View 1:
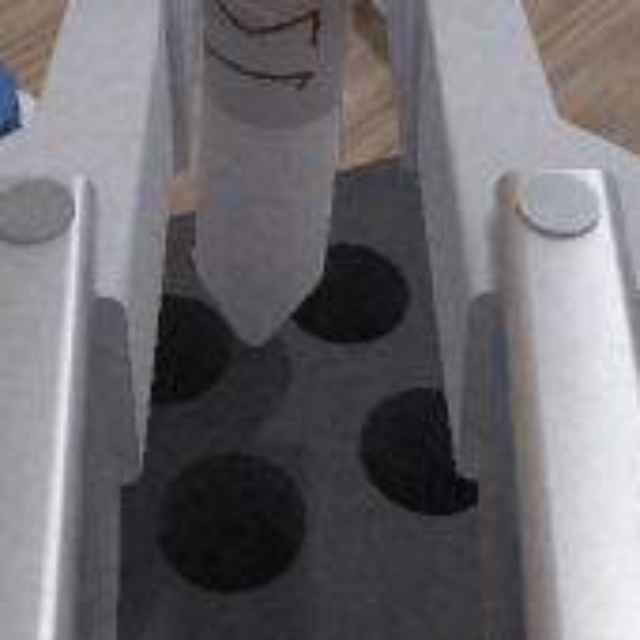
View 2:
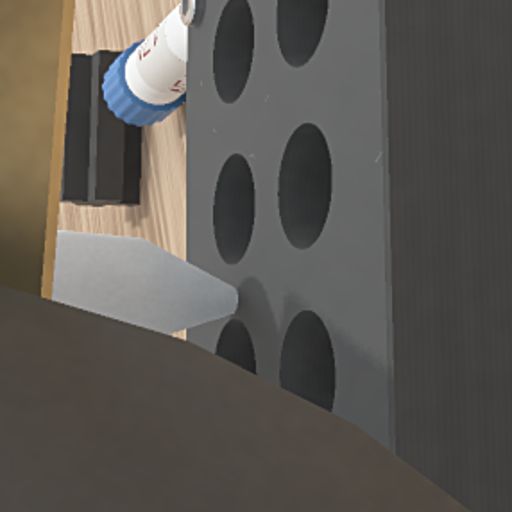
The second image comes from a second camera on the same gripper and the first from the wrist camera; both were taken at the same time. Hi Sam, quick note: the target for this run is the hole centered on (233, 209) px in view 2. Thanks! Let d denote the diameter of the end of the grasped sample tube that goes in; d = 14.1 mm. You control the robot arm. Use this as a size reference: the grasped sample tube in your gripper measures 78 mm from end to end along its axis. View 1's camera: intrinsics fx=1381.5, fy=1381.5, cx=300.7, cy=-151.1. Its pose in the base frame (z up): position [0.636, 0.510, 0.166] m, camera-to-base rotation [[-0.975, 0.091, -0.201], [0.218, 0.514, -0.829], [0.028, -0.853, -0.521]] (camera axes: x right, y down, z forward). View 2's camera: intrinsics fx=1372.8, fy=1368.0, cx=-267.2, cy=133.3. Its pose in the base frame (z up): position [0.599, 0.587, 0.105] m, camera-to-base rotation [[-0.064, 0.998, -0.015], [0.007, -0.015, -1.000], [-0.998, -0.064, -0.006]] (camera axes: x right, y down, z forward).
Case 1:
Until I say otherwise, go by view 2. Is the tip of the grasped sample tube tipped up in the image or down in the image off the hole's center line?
down
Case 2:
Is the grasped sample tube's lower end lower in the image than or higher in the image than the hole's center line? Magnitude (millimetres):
lower, 12.1 mm
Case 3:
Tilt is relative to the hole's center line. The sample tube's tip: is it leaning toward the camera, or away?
away
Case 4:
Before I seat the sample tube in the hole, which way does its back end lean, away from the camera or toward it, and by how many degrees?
Toward the camera, by 2 degrees.
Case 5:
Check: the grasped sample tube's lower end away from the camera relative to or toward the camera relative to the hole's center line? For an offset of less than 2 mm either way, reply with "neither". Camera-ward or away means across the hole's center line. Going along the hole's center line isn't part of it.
toward
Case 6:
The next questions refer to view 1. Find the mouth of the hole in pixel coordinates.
(345, 292)
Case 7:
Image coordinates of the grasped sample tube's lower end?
(254, 332)
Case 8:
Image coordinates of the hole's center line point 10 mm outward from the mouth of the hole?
(349, 232)
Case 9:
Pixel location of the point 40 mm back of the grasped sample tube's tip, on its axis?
(274, 66)
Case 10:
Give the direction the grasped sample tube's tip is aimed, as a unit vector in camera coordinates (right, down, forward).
[-0.07, 0.84, 0.54]
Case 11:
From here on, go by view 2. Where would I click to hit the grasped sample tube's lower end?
(232, 300)
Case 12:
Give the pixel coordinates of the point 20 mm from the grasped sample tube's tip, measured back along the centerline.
(81, 286)
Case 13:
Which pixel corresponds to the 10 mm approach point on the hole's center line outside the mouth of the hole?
(159, 204)
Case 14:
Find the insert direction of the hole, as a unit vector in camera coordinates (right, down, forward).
[1.00, 0.06, 0.01]
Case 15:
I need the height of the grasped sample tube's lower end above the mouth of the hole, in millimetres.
1.1 mm
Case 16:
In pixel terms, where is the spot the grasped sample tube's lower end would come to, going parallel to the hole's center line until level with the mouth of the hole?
(240, 301)
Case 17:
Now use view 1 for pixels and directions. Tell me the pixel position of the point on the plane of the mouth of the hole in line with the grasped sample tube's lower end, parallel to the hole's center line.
(254, 339)
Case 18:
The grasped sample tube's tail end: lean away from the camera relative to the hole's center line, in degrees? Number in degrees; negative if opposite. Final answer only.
-1
